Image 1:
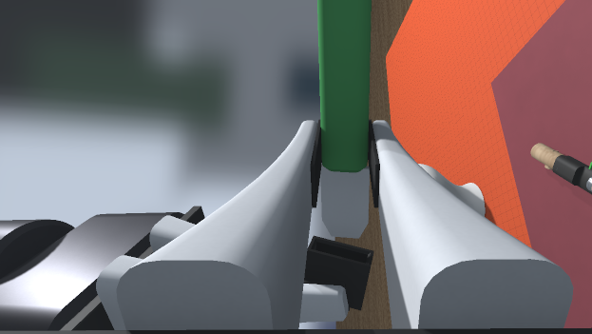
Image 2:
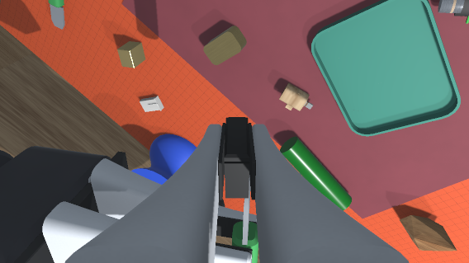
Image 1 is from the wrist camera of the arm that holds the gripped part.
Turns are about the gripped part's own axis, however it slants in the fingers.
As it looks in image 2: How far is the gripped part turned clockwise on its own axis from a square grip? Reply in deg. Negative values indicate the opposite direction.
-7
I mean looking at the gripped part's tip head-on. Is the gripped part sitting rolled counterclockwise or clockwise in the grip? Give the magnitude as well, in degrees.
counterclockwise, 7°
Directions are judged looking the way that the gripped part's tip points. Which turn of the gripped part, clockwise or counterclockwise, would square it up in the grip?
counterclockwise
